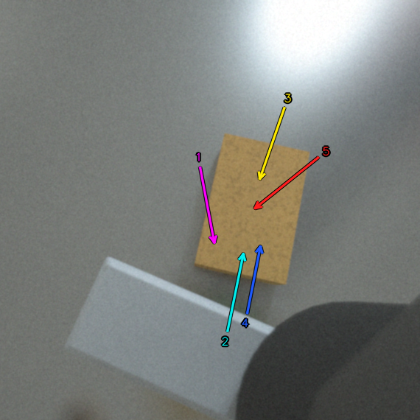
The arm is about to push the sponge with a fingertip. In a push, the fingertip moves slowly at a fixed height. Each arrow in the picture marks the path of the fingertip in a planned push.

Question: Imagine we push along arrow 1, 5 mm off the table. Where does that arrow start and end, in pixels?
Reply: From (200, 167) to (214, 242)

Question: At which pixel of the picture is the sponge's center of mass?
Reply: (250, 210)

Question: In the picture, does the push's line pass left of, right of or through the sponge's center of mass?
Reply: Left of it

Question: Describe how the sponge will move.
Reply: It slides, and turns counterclockwise by about 10° (seen from above).
